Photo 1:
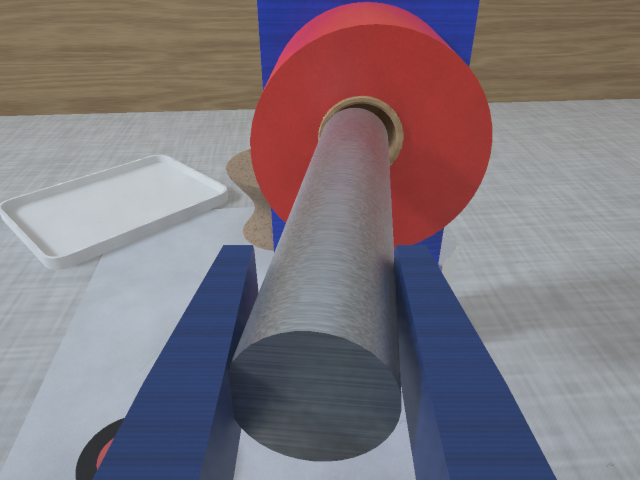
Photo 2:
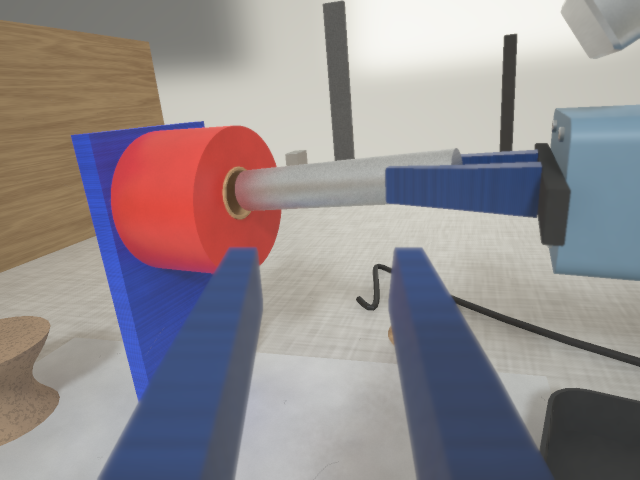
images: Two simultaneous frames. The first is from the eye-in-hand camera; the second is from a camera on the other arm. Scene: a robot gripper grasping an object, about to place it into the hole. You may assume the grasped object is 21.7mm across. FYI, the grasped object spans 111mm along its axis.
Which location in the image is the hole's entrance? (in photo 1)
(360, 139)
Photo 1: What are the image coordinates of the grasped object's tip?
(354, 141)
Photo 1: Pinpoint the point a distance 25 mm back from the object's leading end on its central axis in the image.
(350, 167)
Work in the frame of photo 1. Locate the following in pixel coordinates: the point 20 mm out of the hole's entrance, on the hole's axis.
(363, 163)
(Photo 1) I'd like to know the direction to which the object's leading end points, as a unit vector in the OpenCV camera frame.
[0.10, -0.47, 0.88]
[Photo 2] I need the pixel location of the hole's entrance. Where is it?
(240, 193)
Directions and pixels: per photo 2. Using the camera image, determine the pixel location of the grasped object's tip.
(248, 190)
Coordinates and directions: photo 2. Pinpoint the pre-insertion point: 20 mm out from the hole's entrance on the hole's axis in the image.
(272, 193)
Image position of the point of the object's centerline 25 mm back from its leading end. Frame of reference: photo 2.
(286, 187)
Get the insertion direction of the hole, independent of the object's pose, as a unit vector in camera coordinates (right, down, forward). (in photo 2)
[-0.91, -0.05, 0.41]
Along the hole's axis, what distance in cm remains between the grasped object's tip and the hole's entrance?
0.7 cm
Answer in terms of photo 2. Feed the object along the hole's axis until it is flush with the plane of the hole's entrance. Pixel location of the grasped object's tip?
(237, 190)
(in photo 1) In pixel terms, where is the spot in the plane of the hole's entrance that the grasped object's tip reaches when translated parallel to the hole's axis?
(353, 134)
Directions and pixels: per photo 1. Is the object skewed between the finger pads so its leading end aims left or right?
Right
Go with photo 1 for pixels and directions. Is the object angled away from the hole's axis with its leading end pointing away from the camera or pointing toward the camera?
Away
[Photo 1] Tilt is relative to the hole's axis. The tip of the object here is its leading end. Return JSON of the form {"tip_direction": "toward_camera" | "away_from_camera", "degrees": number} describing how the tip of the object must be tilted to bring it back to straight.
{"tip_direction": "toward_camera", "degrees": 5}
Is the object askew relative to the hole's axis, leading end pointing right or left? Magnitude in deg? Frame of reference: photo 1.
4° right
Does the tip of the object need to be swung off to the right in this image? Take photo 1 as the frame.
No.
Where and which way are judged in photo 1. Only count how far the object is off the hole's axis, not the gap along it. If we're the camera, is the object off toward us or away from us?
toward us
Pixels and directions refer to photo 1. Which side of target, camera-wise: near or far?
Near.
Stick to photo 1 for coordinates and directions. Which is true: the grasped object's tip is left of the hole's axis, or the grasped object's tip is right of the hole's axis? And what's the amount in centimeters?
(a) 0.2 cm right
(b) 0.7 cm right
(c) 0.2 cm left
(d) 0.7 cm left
c
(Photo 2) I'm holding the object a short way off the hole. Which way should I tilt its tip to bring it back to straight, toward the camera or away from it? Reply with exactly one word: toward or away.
toward
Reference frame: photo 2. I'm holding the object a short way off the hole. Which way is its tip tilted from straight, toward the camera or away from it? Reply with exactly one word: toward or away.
away
